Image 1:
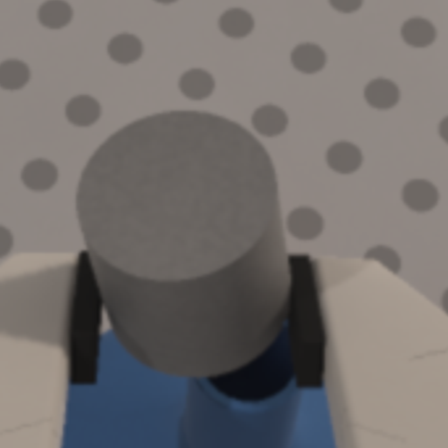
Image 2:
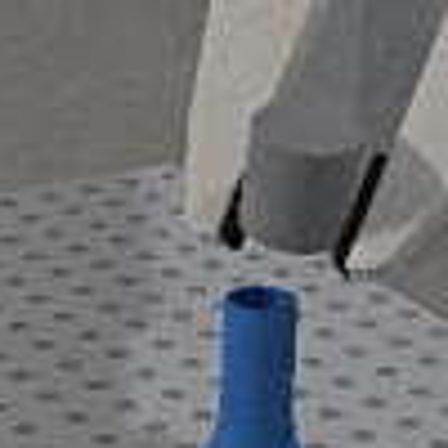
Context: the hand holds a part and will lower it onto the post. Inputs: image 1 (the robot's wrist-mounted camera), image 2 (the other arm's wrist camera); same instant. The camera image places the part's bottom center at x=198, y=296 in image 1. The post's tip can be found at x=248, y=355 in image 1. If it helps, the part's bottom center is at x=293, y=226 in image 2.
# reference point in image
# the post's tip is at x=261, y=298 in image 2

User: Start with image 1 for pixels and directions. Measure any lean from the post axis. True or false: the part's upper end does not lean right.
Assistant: true
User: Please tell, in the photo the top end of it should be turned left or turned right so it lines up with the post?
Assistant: right
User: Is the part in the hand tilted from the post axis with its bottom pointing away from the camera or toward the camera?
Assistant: toward
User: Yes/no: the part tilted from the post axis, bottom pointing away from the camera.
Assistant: no
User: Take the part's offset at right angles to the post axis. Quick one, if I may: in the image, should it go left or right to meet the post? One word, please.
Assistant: right
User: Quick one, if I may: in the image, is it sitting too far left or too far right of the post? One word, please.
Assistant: left
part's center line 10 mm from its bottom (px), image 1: x=184, y=232
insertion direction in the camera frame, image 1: [0.00, 0.46, 0.89]
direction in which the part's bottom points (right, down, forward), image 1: [0.13, 0.56, 0.82]
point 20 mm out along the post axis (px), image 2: x=266, y=167
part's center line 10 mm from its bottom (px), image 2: x=302, y=164
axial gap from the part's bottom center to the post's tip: 12 mm
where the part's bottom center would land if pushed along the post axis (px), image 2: x=289, y=306
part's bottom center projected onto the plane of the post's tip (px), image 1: x=195, y=351
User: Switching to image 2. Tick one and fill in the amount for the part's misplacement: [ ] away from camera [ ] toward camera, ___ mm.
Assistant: Toward camera, 2 mm
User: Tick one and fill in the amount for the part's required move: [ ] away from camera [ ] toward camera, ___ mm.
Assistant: Away from camera, 2 mm
